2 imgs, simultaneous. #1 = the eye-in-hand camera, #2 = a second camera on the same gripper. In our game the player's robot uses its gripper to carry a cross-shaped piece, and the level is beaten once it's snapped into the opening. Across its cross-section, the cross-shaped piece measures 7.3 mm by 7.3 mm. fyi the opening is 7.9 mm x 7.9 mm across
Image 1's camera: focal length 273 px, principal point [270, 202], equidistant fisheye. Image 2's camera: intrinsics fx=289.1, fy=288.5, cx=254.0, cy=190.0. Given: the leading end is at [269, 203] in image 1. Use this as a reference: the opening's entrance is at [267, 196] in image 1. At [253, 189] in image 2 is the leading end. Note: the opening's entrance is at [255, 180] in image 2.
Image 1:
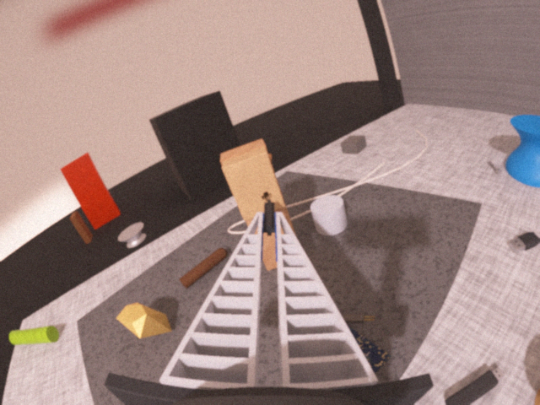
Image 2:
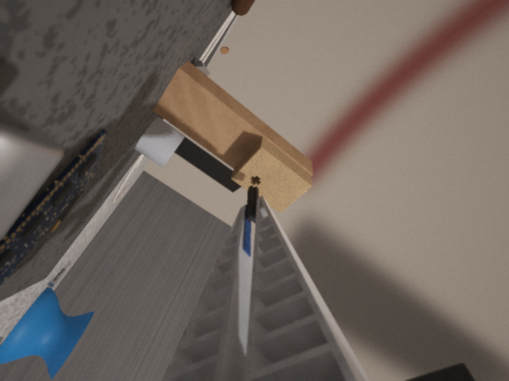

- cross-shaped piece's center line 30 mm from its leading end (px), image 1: [269, 226]
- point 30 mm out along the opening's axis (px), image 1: [273, 215]
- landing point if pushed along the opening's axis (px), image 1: [267, 197]
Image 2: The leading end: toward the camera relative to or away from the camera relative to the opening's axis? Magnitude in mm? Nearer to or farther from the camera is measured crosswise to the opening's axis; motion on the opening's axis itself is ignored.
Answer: toward, 0.2 mm
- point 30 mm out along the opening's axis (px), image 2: [250, 206]
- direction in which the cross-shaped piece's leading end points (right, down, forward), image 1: [0.00, -0.48, 0.88]
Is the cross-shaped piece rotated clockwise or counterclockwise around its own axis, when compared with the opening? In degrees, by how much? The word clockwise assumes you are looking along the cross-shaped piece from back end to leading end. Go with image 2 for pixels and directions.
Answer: clockwise, 18°
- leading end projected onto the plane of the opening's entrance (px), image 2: [254, 180]
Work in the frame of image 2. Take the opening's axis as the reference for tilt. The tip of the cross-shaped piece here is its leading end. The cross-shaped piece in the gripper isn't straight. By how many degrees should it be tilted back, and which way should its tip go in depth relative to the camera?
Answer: 7°, tip toward the camera
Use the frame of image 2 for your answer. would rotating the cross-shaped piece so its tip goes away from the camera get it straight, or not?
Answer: no
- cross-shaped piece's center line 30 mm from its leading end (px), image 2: [252, 214]
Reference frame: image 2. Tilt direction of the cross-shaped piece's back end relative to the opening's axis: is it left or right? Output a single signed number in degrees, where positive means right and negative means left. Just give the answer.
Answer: +4
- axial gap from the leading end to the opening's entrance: 11.9 mm
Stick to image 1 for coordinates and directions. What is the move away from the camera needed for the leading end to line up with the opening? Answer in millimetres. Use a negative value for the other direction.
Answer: -0.3
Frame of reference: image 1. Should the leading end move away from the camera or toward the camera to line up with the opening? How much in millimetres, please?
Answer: toward, 0.3 mm
